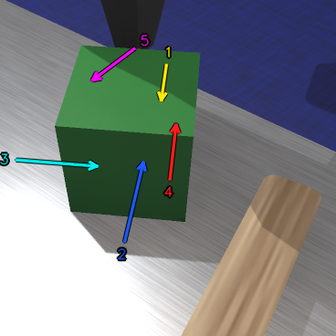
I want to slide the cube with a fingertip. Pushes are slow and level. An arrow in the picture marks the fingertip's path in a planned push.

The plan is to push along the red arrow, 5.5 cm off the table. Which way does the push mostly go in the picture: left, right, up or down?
up

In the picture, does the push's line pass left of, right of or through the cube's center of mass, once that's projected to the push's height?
Right of it

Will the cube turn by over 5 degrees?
Yes
